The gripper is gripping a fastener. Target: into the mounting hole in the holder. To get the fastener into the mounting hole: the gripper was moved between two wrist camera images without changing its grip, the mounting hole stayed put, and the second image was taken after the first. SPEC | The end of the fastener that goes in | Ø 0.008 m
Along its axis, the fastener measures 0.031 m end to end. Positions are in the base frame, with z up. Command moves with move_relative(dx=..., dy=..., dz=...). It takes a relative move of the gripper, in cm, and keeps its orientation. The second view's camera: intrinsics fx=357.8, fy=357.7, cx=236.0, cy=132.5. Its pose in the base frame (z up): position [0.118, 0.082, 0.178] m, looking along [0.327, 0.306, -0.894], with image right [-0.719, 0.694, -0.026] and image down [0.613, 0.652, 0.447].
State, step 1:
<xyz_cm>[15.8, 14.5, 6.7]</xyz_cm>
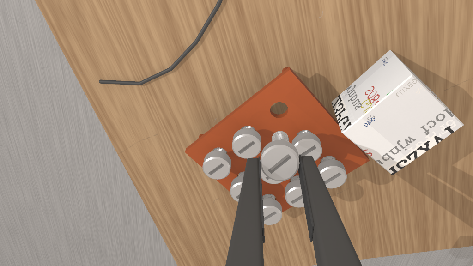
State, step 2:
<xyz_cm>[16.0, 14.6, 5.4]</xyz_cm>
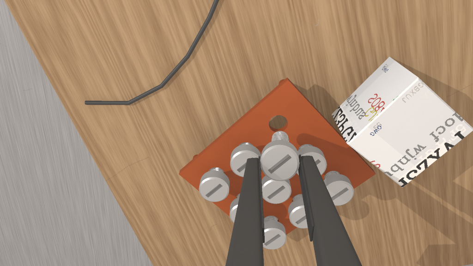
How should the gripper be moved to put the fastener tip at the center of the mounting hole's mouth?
move_relative(dx=-0.2, dy=-0.2, dz=-1.1)

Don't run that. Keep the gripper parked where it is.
move_relative(dx=0.0, dy=0.0, dz=0.0)

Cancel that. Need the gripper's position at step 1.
[15.8, 14.5, 6.7]

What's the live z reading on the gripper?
5.4
